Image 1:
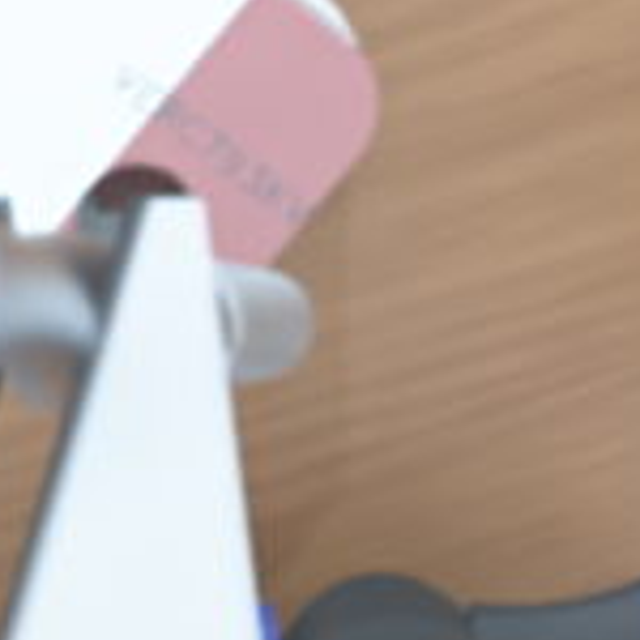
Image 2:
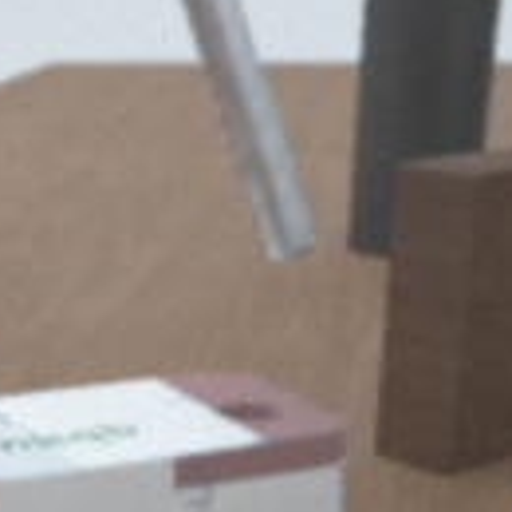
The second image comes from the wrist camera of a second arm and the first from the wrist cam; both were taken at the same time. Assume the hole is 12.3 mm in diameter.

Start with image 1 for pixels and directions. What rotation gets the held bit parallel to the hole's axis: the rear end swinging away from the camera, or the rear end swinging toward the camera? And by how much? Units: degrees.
19° away
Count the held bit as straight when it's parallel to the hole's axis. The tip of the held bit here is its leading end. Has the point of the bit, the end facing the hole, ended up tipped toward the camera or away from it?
Away from it
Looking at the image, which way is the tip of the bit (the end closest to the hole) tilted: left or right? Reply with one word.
right
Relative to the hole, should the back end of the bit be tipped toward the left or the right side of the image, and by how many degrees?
Toward the right side, 9 degrees
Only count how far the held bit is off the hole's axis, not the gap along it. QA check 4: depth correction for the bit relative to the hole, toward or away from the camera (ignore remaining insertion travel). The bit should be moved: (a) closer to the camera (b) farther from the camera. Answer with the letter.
a
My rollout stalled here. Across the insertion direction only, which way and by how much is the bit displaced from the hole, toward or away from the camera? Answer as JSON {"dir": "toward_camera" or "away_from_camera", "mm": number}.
{"dir": "away_from_camera", "mm": 3.7}
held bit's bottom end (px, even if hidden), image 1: [262, 324]
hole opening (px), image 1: [136, 224]
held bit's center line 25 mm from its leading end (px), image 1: [222, 324]
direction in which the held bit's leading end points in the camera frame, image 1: [0.00, 0.16, 0.99]
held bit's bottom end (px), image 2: [290, 252]
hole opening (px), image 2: [249, 411]
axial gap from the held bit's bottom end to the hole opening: 26.5 mm
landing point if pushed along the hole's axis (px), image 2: [283, 398]
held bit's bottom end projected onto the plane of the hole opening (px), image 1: [245, 245]
